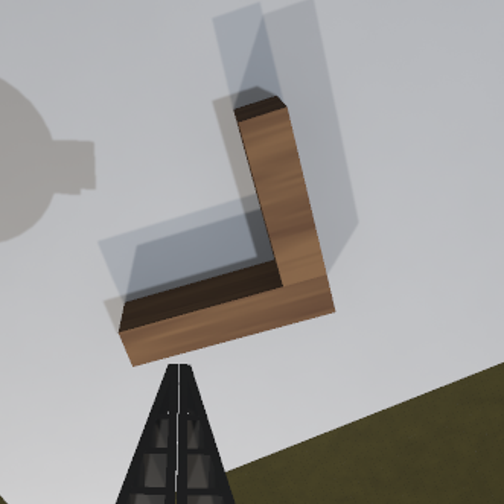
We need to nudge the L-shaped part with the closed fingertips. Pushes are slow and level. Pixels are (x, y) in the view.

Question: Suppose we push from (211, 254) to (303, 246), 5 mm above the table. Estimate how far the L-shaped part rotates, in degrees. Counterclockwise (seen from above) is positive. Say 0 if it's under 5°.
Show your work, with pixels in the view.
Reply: In the view, it goes mostly right.
The center of mass is at (247, 259). Projected to the push's height, it's at (245, 251).
The push's line passes through the center of mass.
Pushing right, through the center of mass, slides it with almost no turn.
Answer: 0
